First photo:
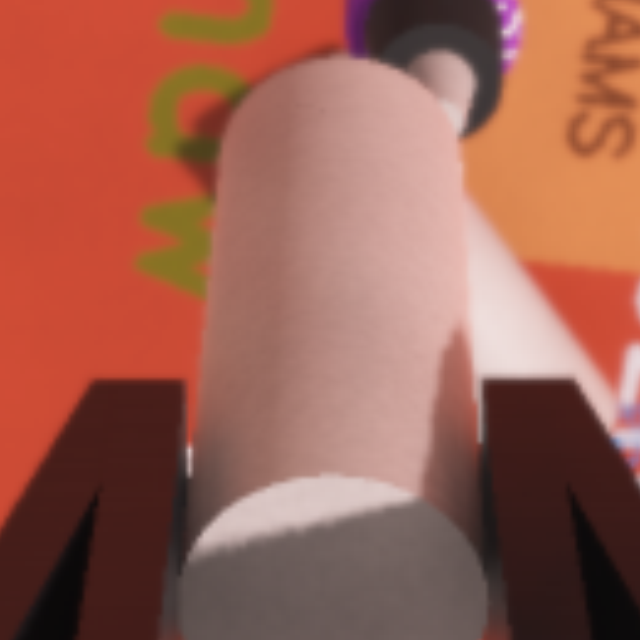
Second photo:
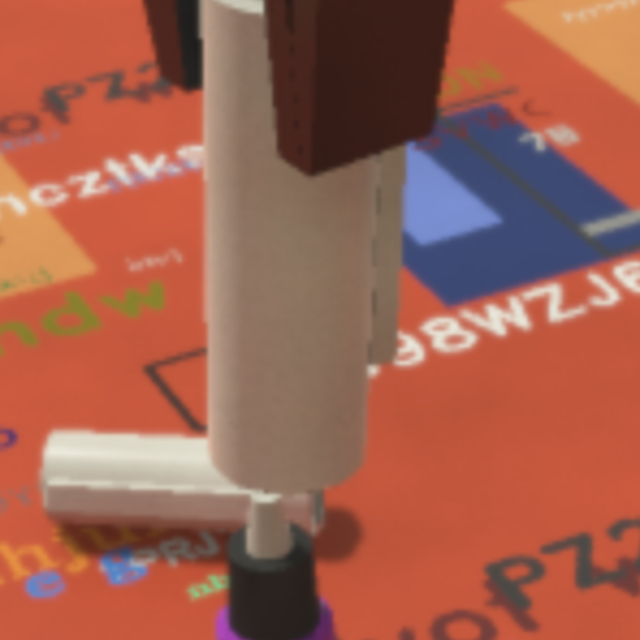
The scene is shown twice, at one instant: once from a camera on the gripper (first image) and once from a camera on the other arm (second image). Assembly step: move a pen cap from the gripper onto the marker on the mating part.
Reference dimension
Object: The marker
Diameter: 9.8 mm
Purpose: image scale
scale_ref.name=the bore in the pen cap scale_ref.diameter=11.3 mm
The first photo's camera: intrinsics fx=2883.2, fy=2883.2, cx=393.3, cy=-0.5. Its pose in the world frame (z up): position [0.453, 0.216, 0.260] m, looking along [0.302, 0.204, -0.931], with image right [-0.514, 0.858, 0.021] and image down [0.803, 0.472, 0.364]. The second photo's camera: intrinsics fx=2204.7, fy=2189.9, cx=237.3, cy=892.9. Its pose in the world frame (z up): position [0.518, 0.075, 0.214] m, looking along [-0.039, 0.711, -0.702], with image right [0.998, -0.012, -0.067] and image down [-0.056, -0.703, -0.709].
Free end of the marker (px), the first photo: (441, 122)
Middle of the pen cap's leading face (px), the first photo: (340, 163)
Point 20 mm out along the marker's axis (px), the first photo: (453, 259)
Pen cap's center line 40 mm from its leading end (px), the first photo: (333, 545)
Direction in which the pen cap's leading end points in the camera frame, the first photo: [-0.01, -0.42, 0.91]
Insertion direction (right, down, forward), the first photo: [-0.02, -0.36, 0.93]
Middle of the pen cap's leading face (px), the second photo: (287, 453)
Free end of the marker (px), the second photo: (265, 494)
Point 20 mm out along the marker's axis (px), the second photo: (253, 317)
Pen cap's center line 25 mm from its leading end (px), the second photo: (290, 208)
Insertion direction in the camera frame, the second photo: [0.07, 0.71, 0.70]
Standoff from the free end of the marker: 0.88 cm
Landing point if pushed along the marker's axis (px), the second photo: (291, 529)
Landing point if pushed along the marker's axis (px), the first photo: (340, 107)

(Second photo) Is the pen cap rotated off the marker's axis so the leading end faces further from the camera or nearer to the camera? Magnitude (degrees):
Nearer, 1°

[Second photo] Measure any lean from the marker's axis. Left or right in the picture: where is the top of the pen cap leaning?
Right

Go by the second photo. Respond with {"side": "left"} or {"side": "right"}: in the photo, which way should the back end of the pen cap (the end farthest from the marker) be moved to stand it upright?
{"side": "left"}

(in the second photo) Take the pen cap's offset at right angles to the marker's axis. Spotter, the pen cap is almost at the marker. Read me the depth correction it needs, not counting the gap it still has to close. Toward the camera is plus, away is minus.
-6.3 mm

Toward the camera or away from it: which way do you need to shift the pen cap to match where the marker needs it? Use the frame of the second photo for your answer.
Away

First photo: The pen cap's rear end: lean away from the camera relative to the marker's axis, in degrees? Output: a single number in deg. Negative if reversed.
+4

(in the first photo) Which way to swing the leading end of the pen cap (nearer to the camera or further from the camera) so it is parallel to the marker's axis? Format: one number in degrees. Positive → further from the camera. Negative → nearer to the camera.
+4
